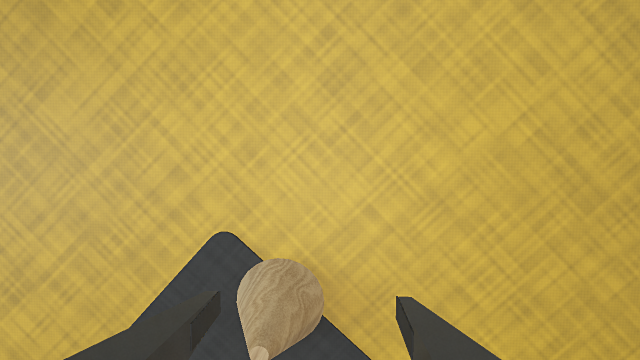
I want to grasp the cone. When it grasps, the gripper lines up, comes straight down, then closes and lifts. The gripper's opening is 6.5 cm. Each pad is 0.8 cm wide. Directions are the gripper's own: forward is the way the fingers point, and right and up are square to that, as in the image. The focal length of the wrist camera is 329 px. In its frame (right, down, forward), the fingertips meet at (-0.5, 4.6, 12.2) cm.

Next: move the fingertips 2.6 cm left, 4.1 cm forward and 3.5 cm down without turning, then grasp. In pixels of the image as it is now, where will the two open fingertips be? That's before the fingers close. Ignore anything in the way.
(200, 330) and (327, 335)

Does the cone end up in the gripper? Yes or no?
Yes

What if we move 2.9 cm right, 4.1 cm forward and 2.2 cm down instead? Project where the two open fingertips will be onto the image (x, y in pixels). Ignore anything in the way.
(306, 311) and (439, 315)
